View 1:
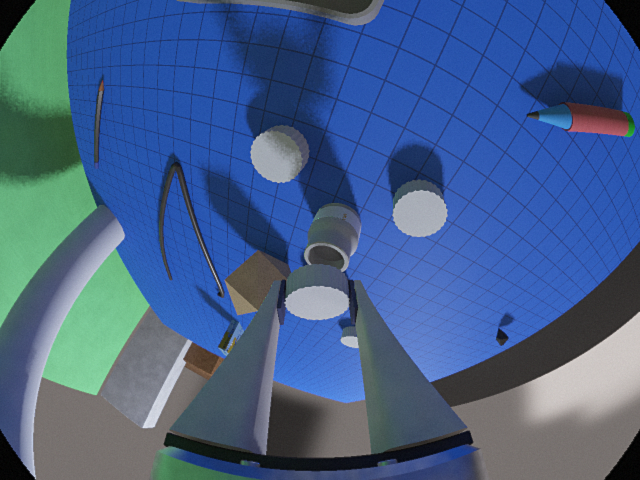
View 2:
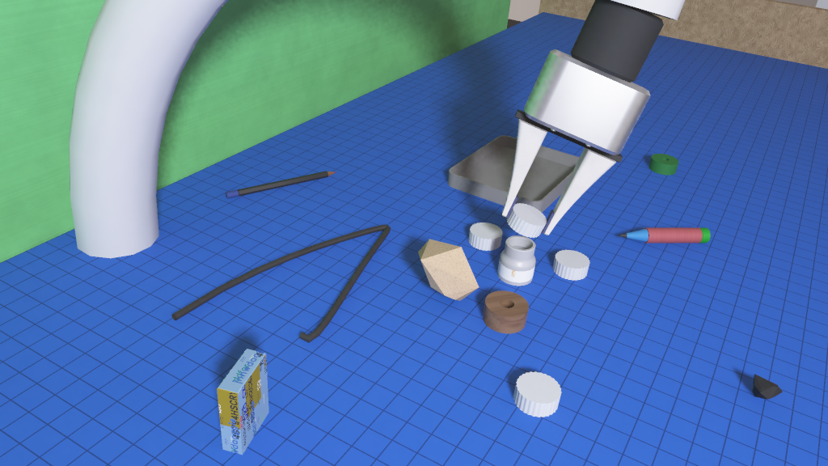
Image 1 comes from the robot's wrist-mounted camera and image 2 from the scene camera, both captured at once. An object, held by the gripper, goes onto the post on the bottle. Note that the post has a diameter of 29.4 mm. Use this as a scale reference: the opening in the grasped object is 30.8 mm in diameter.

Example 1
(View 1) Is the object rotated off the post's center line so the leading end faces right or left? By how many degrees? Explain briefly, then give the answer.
Leading end at (317, 283)
10 mm back along its center line: (317, 298)
If it were straight, that would be at (312, 297)
The difference has a component of 4.9 px right
At about 1.81 px/mm, that's 4.9 / 1.81 = 2.7 mm
Its back end leans asin(2.7 / 10) = 16° that way, so its leading end points left
Answer: left, 16°
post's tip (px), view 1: (325, 259)
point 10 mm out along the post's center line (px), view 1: (321, 271)
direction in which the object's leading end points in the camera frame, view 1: [-0.02, -0.68, 0.74]
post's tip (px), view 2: (520, 242)
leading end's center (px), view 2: (523, 226)
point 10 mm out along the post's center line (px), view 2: (522, 234)
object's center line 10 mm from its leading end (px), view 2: (528, 217)
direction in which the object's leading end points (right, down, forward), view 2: [-0.34, 0.77, 0.54]
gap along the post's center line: 19.6 mm
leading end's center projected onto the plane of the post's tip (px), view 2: (520, 243)
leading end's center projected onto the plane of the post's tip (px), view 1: (325, 260)
